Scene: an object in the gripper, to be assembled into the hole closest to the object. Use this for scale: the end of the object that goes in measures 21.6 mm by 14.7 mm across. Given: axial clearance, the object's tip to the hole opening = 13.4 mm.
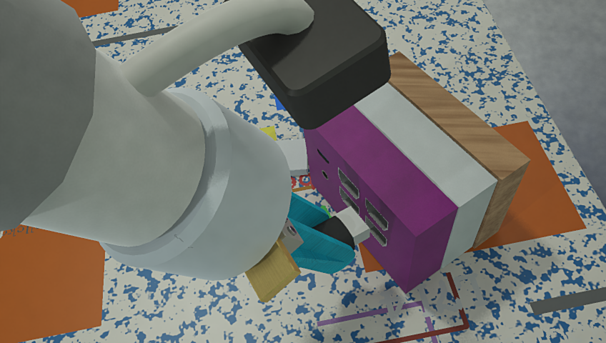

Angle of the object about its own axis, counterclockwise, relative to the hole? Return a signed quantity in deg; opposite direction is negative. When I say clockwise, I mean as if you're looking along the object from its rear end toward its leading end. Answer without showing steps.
8.3

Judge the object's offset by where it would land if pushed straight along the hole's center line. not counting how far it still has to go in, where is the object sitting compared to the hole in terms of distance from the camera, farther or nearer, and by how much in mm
nearer, 5 mm

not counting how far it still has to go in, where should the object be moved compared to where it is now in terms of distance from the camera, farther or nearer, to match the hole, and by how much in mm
farther, 5 mm

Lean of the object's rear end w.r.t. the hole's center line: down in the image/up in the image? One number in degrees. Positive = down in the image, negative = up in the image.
-4.7

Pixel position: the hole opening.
(376, 215)

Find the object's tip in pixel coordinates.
(360, 223)

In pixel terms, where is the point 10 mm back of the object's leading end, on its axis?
(347, 230)

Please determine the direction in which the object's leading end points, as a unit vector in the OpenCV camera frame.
[0.86, -0.43, 0.26]

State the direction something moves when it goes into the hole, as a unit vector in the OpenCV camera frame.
[0.82, -0.51, 0.25]

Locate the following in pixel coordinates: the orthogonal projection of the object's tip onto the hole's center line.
(360, 226)

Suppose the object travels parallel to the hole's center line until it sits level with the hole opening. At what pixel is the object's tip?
(377, 212)
